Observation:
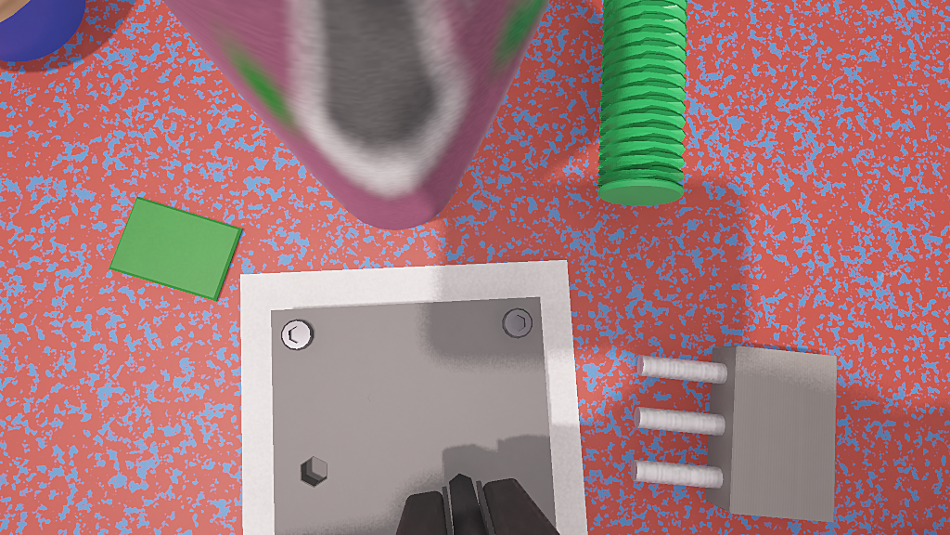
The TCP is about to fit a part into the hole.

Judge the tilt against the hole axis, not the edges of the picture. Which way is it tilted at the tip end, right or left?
right
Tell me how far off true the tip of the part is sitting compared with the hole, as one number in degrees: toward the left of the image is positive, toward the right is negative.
-2°
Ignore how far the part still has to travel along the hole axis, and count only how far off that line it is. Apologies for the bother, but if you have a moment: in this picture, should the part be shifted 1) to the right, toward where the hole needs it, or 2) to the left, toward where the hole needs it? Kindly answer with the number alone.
2
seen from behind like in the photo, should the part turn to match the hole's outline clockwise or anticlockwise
clockwise
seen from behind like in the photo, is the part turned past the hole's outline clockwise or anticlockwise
anticlockwise
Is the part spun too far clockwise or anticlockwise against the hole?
anticlockwise
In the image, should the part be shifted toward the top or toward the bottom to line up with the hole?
Toward the top
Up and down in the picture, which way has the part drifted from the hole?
Down
